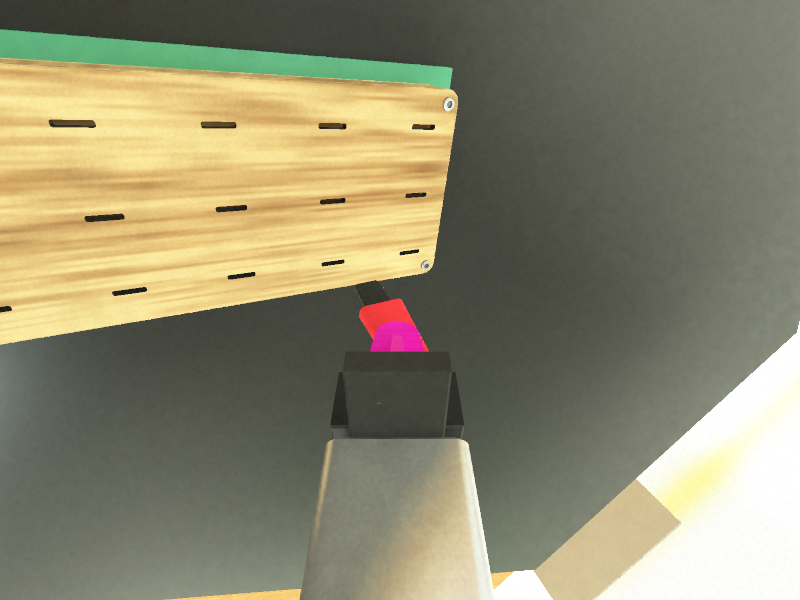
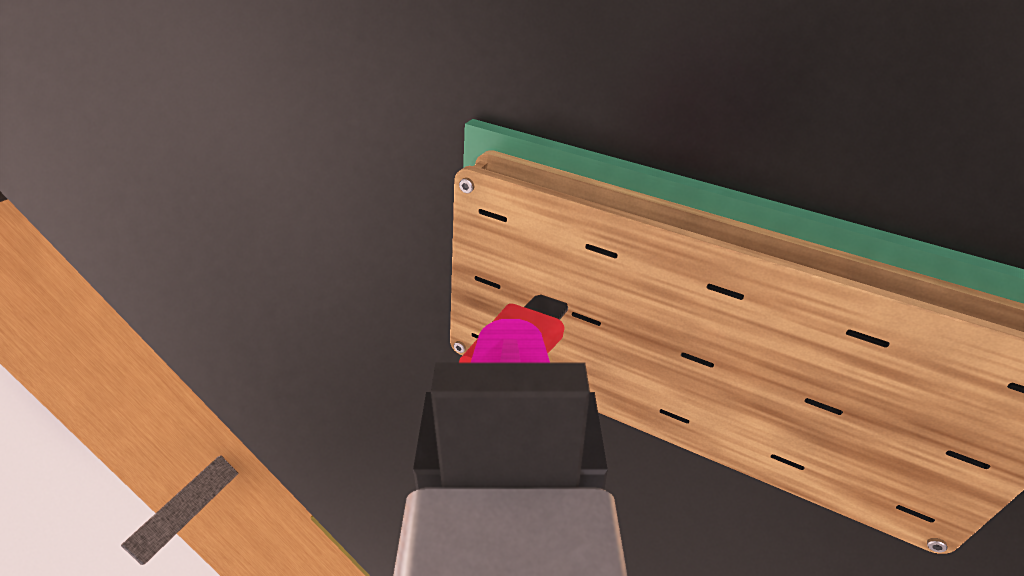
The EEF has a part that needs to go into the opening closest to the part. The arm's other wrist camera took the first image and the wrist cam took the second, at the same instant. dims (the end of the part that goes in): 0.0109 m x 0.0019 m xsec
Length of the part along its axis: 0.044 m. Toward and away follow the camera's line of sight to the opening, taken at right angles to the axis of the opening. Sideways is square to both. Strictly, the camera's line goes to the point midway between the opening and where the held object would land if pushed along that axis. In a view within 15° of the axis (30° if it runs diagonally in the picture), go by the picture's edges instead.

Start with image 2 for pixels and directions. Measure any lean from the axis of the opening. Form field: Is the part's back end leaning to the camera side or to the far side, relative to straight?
The back end leans 10.0° to the camera side.

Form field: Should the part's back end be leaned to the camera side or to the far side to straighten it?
The back end should be leaned 10.0° to the far side.

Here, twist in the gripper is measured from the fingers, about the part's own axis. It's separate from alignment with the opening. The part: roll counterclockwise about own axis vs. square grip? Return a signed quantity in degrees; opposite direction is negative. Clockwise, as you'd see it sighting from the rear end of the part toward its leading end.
-3.3

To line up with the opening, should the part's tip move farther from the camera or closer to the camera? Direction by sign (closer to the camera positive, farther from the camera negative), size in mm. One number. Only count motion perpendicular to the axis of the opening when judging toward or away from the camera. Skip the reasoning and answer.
+5.3

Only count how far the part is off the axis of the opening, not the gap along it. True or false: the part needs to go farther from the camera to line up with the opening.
False

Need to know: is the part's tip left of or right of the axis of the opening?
left

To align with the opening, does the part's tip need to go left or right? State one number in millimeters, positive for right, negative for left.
+3.6
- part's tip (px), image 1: (366, 283)
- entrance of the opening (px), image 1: (333, 262)
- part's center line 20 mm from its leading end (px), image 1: (385, 317)
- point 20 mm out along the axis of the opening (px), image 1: (347, 284)
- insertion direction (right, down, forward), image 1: [-0.44, -0.52, 0.73]
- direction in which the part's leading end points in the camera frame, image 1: [-0.42, -0.67, 0.62]
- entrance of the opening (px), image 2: (601, 251)
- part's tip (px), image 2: (553, 300)
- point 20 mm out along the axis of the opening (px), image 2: (580, 282)
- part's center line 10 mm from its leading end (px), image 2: (540, 314)
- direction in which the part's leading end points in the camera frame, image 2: [0.42, -0.36, 0.83]
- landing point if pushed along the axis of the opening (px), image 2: (584, 255)
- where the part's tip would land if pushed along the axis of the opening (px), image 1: (343, 254)
